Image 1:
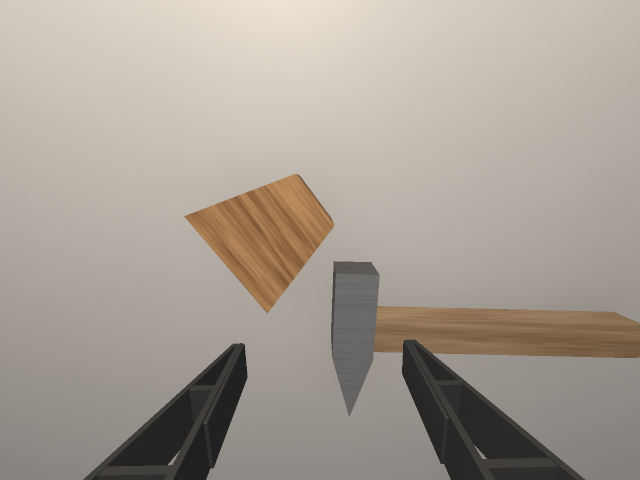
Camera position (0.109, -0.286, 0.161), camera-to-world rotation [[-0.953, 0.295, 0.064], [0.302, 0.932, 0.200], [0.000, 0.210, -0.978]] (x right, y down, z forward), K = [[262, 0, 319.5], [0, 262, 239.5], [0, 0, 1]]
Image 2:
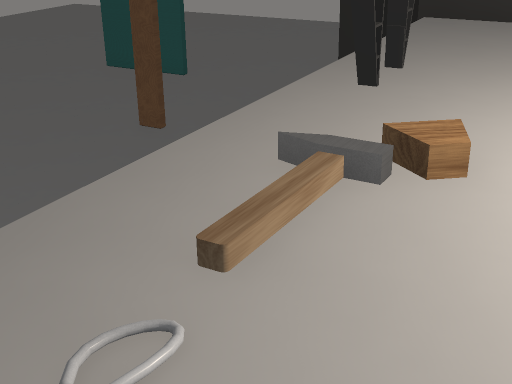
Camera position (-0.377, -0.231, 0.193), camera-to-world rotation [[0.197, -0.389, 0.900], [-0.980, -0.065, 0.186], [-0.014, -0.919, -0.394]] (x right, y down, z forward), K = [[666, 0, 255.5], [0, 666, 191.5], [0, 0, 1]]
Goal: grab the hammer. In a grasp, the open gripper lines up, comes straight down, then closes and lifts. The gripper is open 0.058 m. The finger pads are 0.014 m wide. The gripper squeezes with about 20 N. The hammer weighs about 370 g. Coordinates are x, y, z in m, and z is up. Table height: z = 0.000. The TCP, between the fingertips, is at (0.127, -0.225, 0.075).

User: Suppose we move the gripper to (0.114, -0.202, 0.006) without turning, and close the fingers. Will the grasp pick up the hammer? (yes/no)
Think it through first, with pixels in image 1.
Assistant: Open fingertips: (307, 314) and (397, 312)
Their height above the table: 0.006 m
Way in: a finger hits the hammer at (404, 332).
Answer: no
